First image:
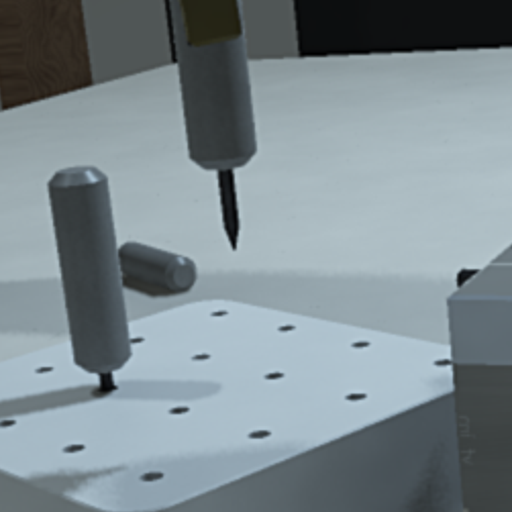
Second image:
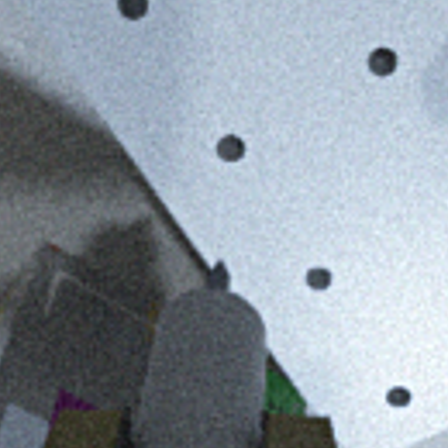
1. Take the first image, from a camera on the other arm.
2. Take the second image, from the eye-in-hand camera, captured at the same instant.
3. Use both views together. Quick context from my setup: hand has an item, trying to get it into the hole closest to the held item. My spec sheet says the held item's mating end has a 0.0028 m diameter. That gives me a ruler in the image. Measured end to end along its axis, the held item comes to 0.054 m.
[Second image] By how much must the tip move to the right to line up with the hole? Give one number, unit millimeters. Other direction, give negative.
0
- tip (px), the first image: (234, 250)
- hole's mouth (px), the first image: (259, 434)
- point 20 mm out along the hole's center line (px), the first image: (246, 325)
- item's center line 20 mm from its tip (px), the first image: (220, 133)
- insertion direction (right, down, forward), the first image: [0.10, 0.95, 0.28]
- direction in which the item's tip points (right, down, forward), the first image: [0.10, 0.95, 0.29]
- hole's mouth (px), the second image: (230, 148)
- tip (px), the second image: (220, 260)
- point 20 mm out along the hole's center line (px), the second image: (223, 213)
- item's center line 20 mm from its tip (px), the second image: (208, 354)
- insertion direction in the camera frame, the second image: [0.05, -0.48, 0.87]
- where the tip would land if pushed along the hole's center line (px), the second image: (233, 145)
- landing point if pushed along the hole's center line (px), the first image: (256, 434)
